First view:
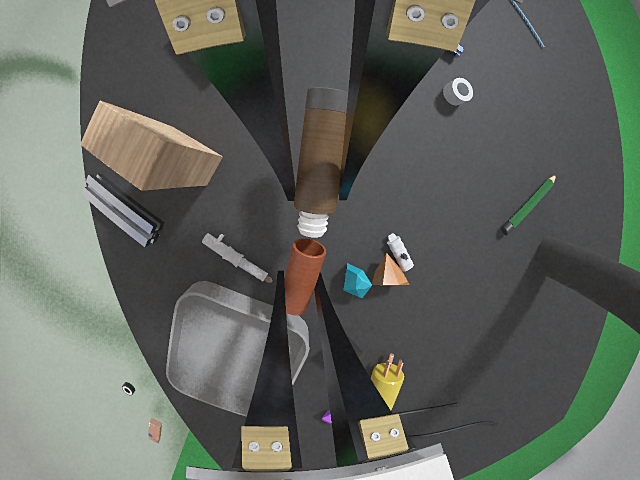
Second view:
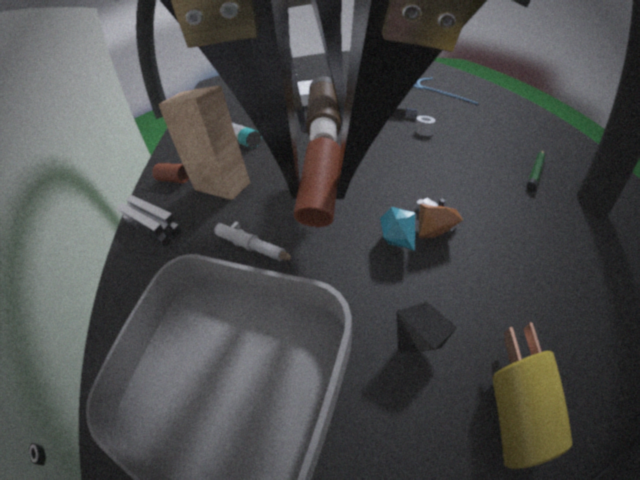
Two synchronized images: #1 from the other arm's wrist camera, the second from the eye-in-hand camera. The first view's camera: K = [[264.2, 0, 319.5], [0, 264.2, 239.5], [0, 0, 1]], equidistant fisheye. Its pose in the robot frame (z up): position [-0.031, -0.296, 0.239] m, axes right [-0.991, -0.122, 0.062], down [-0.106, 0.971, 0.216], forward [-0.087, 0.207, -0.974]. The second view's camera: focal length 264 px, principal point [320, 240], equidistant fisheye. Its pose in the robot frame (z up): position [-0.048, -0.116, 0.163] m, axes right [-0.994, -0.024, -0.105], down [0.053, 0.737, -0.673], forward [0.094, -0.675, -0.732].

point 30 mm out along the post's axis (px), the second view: [323, 172]
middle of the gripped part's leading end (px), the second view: [323, 149]

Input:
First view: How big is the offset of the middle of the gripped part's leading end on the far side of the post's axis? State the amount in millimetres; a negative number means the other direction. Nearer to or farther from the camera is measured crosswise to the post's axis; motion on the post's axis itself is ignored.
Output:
0

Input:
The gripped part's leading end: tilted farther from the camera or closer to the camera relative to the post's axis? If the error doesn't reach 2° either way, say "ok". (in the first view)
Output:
closer

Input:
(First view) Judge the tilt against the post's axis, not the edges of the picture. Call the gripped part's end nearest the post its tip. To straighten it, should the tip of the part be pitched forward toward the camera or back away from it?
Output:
The tip should be pitched back away from the camera.
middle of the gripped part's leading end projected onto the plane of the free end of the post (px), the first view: [311, 233]
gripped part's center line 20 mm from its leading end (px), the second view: [319, 174]
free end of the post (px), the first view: [311, 232]
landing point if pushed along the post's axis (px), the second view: [323, 140]
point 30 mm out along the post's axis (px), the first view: [305, 277]
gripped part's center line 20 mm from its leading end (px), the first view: [302, 273]

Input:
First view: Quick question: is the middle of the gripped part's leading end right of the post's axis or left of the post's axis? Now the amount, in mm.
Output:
0 mm
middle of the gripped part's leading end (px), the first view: [309, 247]
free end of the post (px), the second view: [323, 140]

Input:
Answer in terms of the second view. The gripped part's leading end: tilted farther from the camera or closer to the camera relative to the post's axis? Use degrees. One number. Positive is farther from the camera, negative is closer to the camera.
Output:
-8

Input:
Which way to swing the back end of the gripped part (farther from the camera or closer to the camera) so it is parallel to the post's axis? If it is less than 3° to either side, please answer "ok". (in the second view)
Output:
closer
